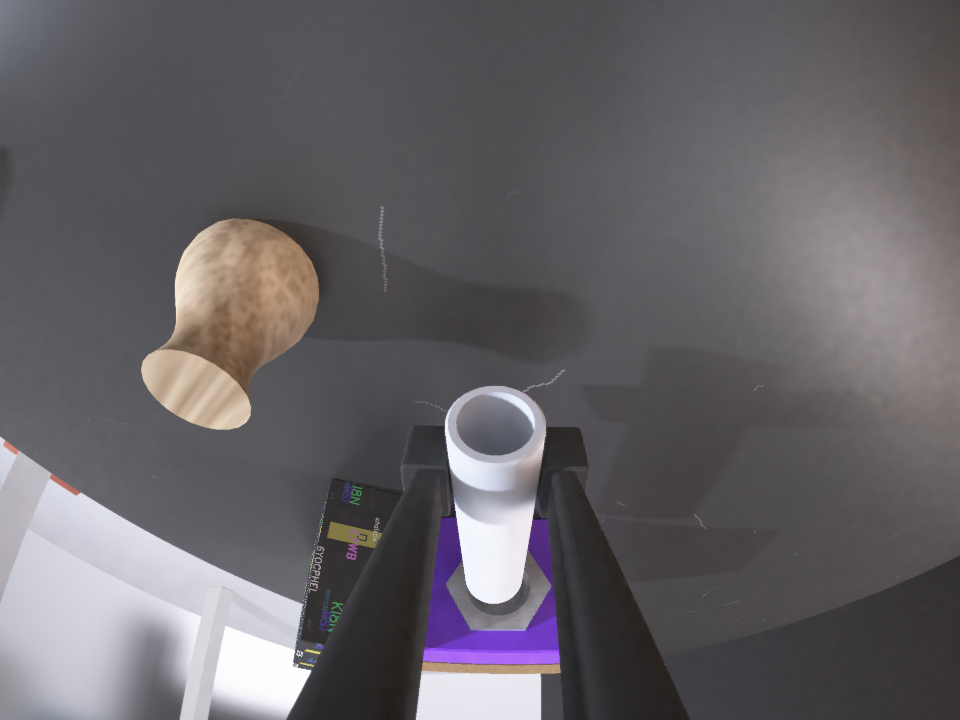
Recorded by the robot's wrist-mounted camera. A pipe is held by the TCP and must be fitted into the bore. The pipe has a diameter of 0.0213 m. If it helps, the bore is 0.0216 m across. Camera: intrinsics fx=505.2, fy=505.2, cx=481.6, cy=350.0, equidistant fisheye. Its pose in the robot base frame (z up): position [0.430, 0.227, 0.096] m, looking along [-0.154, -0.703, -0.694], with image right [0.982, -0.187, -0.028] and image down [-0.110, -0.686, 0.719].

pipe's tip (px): x=493, y=577
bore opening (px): x=498, y=585
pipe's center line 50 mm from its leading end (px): x=494, y=523
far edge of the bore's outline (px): x=499, y=561
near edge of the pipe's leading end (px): x=492, y=603
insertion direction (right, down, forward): [0.01, 0.69, 0.72]
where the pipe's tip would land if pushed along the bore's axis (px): x=493, y=587
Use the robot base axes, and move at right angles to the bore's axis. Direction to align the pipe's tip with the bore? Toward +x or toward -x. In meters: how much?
+x, 0.0019 m
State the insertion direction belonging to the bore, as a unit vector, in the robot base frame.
[-0.17, -0.98, 0.00]
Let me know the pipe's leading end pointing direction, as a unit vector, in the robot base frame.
[-0.17, -0.99, 0.00]
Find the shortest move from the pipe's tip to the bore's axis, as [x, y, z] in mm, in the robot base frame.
[1.9, -0.3, -0.8]
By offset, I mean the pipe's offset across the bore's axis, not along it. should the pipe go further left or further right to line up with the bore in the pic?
further right
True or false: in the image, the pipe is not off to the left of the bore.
False
